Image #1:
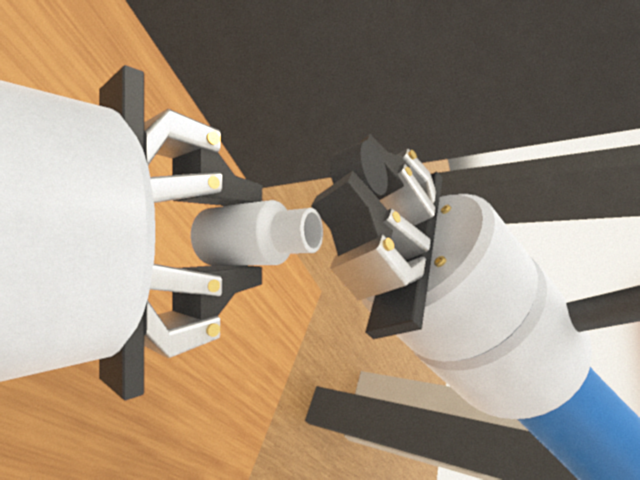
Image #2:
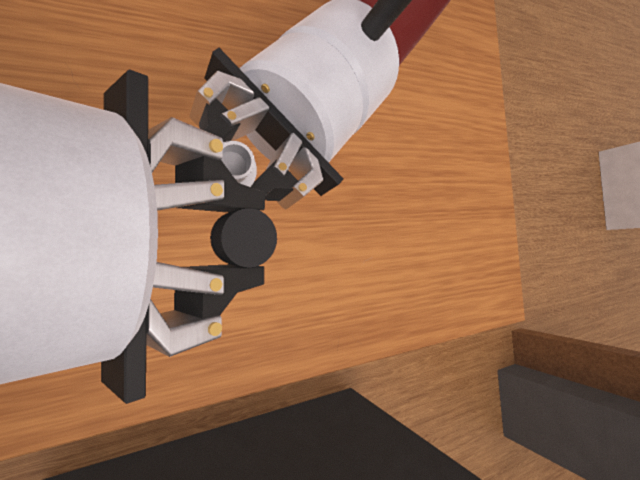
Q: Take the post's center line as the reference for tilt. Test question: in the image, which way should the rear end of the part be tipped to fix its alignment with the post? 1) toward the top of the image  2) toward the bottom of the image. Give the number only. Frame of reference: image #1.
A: 2

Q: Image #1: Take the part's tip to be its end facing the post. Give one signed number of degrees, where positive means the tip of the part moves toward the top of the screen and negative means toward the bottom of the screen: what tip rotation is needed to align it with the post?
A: 10

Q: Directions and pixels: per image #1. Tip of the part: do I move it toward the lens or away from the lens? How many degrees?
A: Toward the lens, 6°

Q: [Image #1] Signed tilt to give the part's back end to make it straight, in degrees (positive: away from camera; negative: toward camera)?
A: +6°

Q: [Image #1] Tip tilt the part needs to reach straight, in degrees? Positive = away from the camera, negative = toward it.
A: -6°

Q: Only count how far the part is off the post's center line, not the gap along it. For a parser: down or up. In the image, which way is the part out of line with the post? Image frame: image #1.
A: up

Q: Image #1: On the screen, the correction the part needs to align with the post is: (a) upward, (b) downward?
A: (b) downward

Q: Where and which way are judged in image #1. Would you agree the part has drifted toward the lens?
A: No
